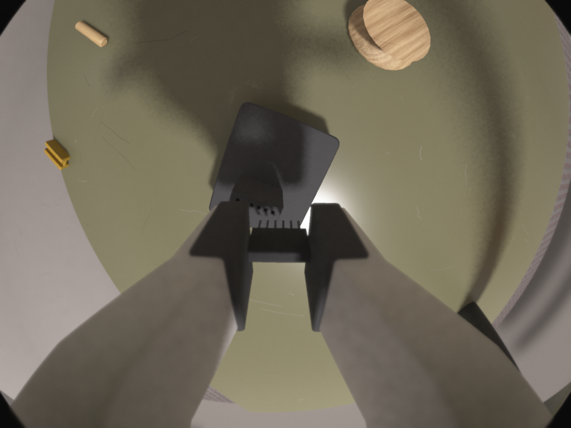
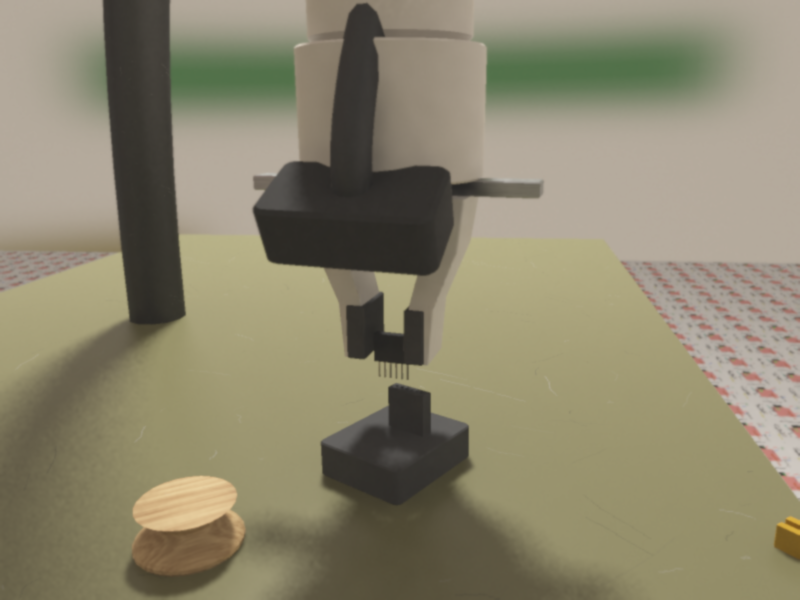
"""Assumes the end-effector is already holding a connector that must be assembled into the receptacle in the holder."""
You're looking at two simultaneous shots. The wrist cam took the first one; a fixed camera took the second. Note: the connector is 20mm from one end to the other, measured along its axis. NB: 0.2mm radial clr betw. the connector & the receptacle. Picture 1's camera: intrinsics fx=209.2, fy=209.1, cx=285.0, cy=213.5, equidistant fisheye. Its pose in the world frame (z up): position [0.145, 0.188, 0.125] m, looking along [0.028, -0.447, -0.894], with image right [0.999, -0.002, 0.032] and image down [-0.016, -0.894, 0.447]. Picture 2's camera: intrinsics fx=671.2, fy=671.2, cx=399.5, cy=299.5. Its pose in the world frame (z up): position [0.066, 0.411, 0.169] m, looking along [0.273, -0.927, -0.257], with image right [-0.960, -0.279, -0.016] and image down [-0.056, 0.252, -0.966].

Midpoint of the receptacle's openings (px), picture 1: (255, 206)
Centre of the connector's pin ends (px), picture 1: (279, 221)
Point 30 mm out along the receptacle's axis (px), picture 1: (242, 264)
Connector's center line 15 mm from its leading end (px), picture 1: (279, 246)
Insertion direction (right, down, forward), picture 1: [-0.03, -0.45, 0.89]
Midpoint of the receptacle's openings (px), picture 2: (409, 389)
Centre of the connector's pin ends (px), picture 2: (393, 378)
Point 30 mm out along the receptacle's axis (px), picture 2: (408, 320)
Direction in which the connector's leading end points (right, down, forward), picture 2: [0.01, 0.96, 0.27]
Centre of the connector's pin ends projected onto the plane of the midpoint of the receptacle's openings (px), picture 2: (393, 383)
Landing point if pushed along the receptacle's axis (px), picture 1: (279, 218)
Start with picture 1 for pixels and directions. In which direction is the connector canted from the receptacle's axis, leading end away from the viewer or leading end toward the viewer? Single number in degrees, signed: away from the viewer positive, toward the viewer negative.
0.6
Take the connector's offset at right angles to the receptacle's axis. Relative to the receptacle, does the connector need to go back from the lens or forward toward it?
Forward toward the lens, 3.5 mm.
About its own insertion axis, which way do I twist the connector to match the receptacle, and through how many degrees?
Clockwise, through 20.7 degrees.
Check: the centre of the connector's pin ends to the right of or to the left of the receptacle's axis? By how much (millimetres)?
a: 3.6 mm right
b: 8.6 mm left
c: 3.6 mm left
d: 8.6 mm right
d
